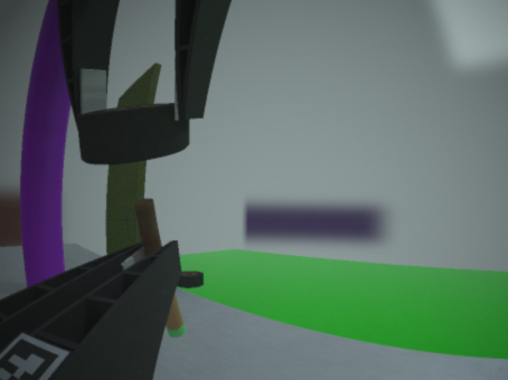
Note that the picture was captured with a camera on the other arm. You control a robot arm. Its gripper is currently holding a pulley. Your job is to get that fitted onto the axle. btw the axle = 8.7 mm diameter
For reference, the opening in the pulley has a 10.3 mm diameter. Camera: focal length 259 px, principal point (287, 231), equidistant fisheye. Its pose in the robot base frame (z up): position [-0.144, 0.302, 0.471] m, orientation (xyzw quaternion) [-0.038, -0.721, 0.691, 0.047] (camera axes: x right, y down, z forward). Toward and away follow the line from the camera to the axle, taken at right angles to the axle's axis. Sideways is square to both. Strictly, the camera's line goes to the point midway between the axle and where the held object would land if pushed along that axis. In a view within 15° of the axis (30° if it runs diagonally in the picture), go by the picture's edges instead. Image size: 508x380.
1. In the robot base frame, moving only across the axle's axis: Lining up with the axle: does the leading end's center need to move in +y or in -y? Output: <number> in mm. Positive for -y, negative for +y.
-4.5
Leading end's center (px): (134, 149)
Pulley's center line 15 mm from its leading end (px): (133, 113)
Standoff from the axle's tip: 21.4 mm
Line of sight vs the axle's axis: 74°
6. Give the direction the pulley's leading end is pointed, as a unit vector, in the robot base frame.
[0.04, -0.46, -0.89]
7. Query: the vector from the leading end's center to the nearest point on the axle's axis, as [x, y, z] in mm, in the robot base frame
[-3.3, 4.5, -1.8]
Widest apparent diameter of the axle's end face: 20 px
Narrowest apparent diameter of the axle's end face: 6 px
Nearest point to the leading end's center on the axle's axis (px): (136, 150)
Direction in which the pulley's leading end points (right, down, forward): [-0.11, 0.87, 0.49]
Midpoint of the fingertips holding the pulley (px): (135, 125)
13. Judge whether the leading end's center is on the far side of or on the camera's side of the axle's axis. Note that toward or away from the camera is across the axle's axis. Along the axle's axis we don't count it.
Far side
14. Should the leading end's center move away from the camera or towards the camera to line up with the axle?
Towards
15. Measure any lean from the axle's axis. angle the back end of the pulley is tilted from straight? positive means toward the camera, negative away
+6°
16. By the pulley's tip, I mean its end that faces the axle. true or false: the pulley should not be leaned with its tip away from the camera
true
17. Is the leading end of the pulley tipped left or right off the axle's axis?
Left
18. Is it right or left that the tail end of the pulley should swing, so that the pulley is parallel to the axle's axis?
Left
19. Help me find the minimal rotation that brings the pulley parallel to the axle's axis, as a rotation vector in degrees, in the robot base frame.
[4, 4, -2]
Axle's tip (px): (143, 201)
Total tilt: 6°
